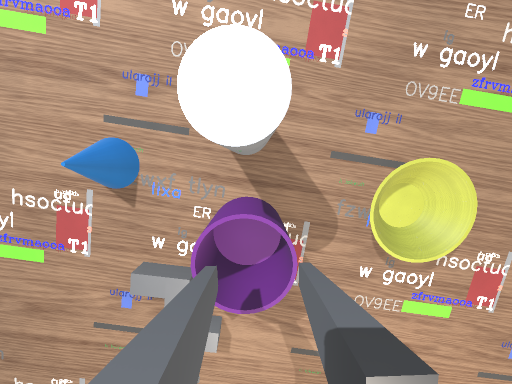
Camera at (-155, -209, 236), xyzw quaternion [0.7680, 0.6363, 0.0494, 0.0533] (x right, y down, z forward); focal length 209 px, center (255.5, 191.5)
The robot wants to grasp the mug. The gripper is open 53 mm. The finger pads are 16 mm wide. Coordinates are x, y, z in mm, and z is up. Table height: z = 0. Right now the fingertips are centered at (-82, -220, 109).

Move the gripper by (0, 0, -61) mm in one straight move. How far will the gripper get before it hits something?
About 30 mm

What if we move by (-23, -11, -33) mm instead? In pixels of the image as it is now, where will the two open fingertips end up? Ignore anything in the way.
(204, 230) and (271, 228)

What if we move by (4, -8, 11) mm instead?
(203, 295) and (291, 291)

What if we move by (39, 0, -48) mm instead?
(236, 287) and (294, 284)

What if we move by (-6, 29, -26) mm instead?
(259, 244) and (327, 242)
